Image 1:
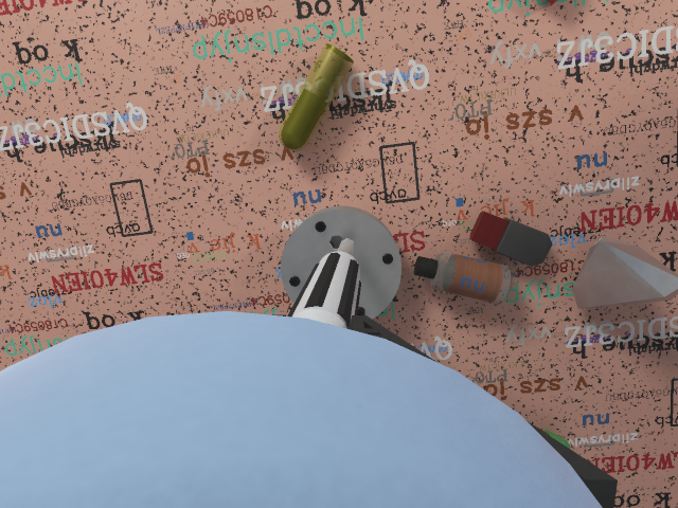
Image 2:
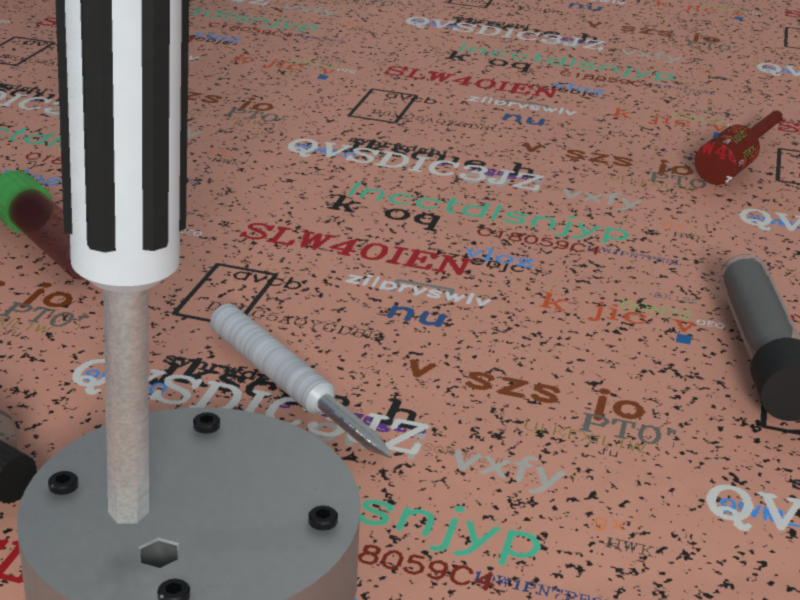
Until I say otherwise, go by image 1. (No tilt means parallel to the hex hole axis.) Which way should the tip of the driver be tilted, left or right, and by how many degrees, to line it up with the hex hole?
Left, 2 degrees
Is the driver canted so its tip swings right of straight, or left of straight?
Right
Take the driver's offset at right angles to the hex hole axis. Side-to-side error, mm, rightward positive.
6.8 mm
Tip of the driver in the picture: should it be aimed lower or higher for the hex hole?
lower
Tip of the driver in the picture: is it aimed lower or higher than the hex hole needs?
higher
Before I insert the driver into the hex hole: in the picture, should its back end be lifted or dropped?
Lifted
